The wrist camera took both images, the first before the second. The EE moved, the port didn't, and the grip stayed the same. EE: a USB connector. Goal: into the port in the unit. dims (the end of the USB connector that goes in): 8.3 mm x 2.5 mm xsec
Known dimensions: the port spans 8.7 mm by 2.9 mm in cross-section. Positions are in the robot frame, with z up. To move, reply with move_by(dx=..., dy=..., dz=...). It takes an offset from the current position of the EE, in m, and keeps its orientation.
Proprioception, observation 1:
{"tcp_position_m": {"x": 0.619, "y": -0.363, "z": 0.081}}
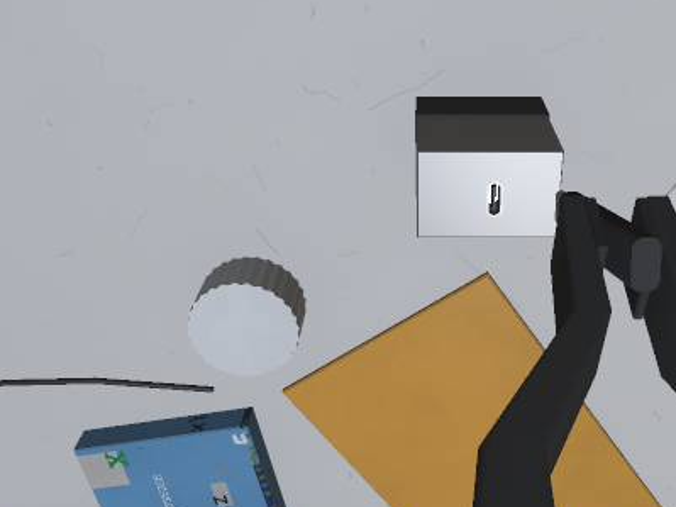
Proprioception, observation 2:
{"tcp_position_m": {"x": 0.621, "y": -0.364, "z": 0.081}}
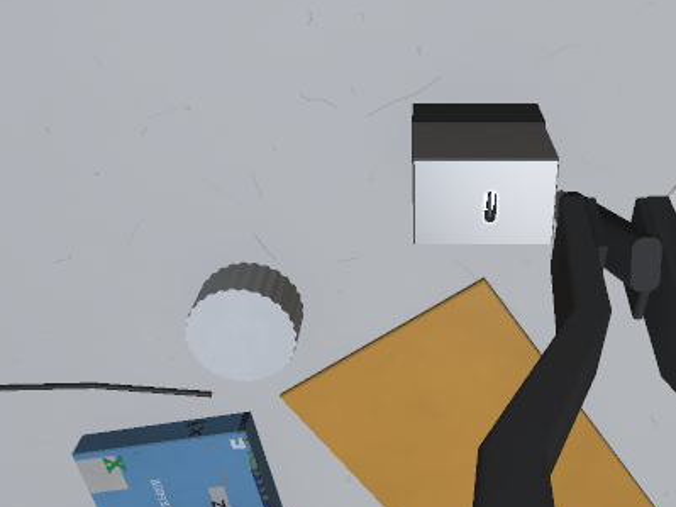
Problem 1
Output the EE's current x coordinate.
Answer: 0.621 m
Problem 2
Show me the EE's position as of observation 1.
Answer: {"x": 0.619, "y": -0.363, "z": 0.081}
